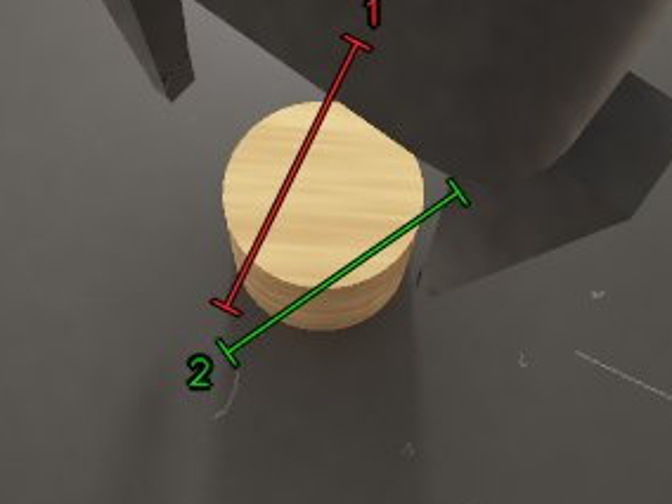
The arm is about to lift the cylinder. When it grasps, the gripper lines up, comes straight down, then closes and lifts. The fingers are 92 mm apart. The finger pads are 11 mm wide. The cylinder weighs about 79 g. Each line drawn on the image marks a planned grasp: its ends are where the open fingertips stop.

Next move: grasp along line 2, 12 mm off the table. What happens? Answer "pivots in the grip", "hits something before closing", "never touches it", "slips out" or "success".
success
